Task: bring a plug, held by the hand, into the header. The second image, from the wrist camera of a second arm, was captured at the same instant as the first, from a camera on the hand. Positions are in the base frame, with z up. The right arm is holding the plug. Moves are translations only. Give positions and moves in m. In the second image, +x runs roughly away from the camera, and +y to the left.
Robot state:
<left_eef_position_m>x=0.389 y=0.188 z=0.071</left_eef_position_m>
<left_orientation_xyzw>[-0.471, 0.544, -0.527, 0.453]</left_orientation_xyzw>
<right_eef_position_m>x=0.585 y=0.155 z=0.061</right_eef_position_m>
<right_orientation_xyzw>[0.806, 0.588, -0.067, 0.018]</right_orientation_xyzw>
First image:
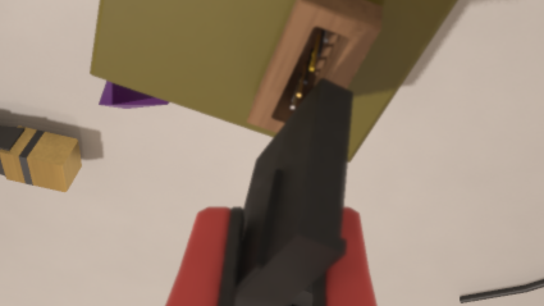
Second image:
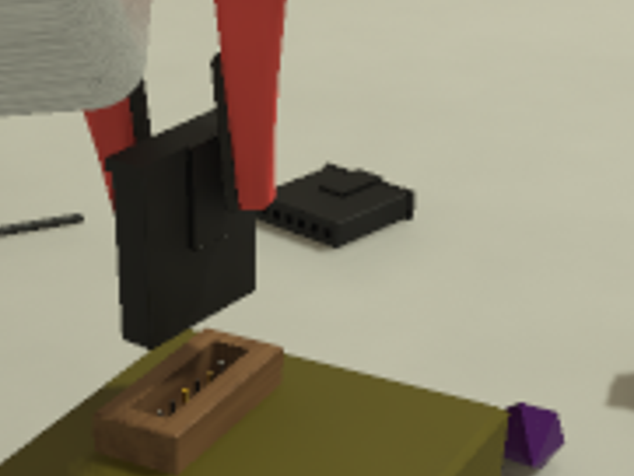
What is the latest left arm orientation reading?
[-0.471, 0.544, -0.527, 0.453]
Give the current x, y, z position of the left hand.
x=0.389 y=0.188 z=0.071
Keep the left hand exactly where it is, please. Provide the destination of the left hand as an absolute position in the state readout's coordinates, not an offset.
x=0.389 y=0.188 z=0.071
